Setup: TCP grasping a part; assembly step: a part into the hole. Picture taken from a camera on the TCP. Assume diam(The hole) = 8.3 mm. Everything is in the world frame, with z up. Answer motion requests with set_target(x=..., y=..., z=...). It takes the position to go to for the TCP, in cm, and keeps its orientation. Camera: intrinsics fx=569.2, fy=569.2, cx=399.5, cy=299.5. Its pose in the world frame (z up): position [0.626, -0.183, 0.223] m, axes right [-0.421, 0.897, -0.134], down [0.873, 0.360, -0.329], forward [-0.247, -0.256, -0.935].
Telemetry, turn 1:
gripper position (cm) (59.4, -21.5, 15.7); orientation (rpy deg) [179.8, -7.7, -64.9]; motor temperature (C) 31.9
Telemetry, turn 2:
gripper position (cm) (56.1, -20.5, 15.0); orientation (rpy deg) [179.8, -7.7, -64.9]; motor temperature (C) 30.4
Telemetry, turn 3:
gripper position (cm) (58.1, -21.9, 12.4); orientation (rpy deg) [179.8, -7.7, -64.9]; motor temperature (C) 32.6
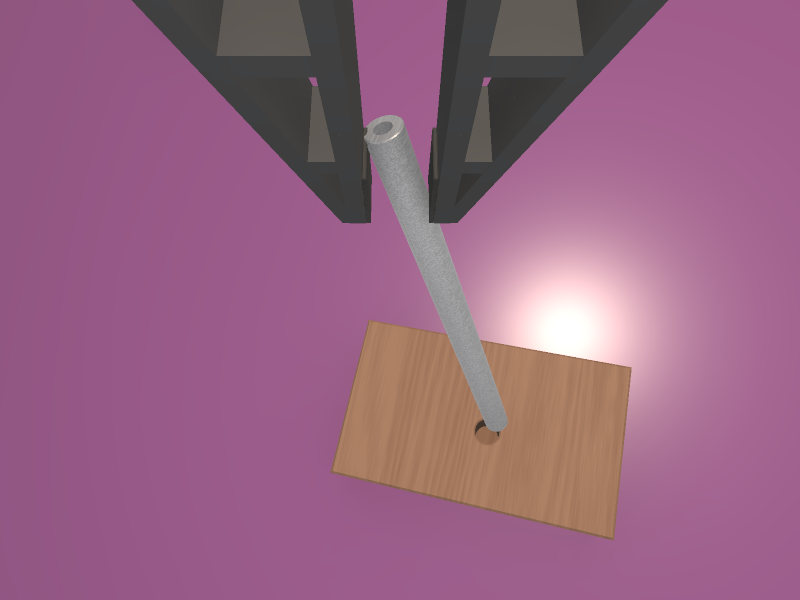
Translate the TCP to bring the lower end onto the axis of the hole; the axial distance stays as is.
set_target(x=58.5, y=-22.1, z=12.4)

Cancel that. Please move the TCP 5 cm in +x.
set_target(x=63.1, y=-21.9, z=12.4)

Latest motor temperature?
32.6 C
